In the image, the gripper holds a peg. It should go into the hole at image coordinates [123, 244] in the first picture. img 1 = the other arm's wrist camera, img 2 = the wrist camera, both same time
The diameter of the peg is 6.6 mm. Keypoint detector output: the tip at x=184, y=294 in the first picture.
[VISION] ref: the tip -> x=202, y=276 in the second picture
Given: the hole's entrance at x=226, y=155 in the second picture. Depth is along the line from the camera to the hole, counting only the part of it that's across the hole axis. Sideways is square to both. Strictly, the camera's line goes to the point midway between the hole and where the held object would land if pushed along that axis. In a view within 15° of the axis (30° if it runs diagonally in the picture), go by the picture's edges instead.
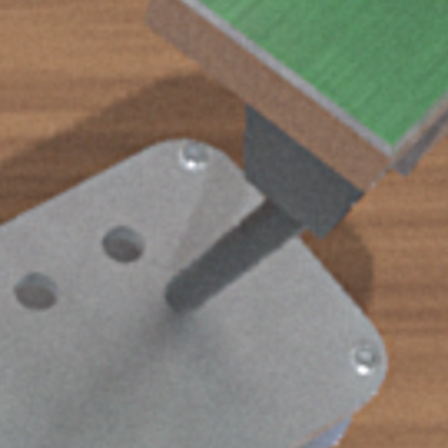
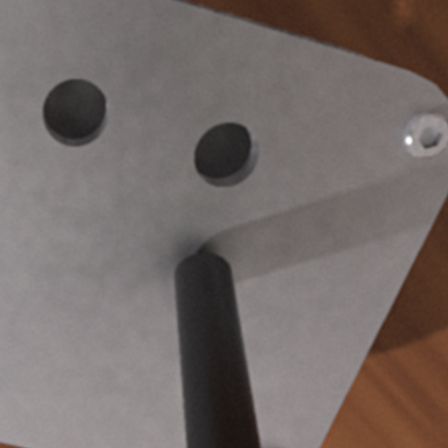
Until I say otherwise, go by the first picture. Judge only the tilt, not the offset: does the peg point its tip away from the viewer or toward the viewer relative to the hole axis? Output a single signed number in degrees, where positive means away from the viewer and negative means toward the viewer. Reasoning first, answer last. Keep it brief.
Tip at x=184, y=294
30 mm back along its center line: x=264, y=230
If it were straight, that would be at x=231, y=184
The difference has a component of 28.3 px toward the viewer
At about 5.94 px/mm, that's 28.3 / 5.94 = 4.8 mm
Its rear end leans asin(4.8 / 30) = 9° that way, so its tip points away from the viewer
Answer: 9
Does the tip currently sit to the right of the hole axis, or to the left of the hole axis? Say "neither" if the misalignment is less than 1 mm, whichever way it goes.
right
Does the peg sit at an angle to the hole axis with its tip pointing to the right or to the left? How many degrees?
12° left
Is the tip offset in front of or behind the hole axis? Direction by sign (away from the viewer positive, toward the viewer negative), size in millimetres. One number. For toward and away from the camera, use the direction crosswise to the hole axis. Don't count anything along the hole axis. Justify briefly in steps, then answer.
The first picture: tip at x=184, y=294, hole at x=123, y=244
The second picture: tip at x=202, y=276, hole at x=226, y=155
Let g be the gap along the axis, d the offset away from the first picture's camera, and s the offset to the right in the first picture
s ≈ 11.8 mm
In the first picture it looks -4.6 mm out along the axis: 0.56 g + 0.83 d - 0.04 s = -4.6
In the second picture it looks -10.4 mm across the axis (right is positive): 0.92 d - 0.38 s = -10.4
Solving: g = 2.2 mm, d = -6.4 mm
Answer: -6.4
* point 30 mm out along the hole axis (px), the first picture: x=161, y=131
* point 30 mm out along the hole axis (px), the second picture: x=305, y=248
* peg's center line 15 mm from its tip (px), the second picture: x=213, y=365
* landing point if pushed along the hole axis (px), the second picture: x=199, y=269
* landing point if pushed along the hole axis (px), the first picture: x=181, y=300
